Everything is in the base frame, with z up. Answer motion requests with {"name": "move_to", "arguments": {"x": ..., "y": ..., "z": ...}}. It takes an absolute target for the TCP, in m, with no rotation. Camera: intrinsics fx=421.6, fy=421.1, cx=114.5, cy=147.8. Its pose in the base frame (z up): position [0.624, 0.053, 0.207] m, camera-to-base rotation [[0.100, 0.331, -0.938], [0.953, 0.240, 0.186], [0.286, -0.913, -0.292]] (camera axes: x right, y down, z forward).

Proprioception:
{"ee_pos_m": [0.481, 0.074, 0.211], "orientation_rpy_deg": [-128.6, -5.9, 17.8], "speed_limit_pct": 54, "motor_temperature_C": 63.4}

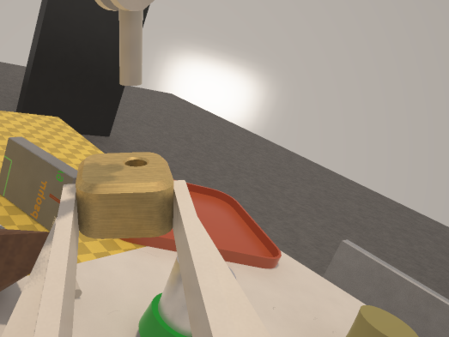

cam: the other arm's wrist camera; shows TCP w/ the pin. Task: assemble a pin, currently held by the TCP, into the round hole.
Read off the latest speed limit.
54%

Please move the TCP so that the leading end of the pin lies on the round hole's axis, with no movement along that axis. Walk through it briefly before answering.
Now at [0.481, 0.074, 0.211]
Move by [-0.002, 0.002, 0.001]
x: 0.481 - 0.002 = 0.479
y: 0.074 + 0.002 = 0.076
z: 0.211 + 0.001 = 0.212
Final answer: {"name": "move_to", "arguments": {"x": 0.479, "y": 0.076, "z": 0.212}}
